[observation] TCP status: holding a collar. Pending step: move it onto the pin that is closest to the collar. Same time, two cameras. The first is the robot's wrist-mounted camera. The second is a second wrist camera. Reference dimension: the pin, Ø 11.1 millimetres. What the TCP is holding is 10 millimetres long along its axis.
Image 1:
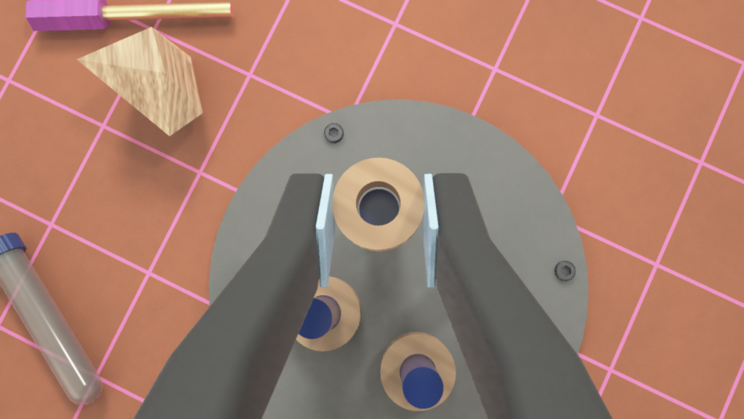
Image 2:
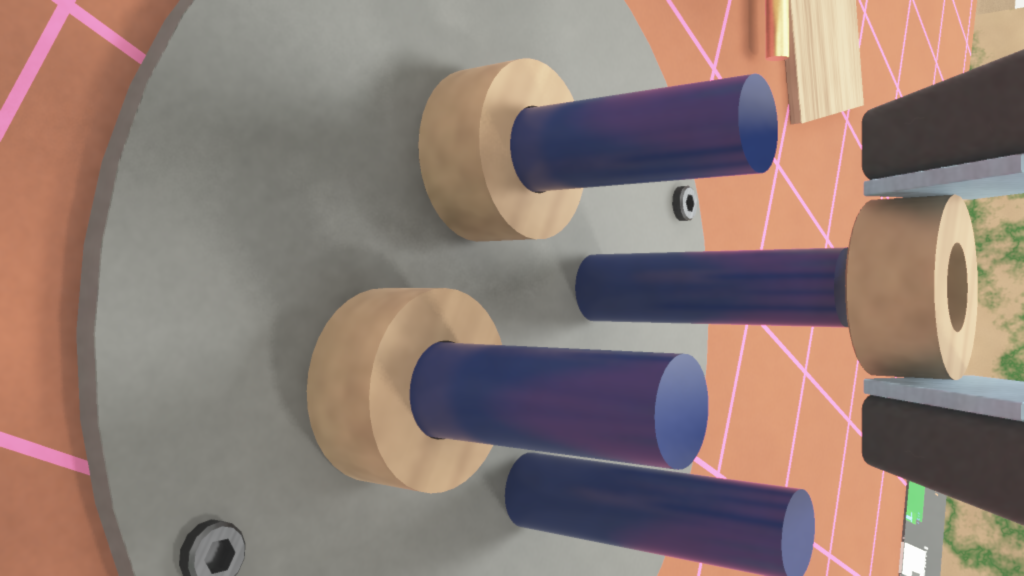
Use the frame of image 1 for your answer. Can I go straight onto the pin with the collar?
Yes. It's lined up and straight, so push it straight on.
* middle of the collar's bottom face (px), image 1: (378, 207)
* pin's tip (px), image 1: (379, 208)
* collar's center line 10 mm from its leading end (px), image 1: (378, 203)
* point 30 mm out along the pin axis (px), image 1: (377, 194)
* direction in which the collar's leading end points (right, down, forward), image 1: [0.03, 0.11, 0.99]
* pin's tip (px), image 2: (847, 287)
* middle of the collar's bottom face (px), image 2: (873, 287)
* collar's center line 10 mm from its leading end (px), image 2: (953, 287)
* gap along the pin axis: 0.0035 m
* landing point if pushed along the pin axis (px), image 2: (847, 287)
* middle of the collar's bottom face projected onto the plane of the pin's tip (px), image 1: (379, 209)
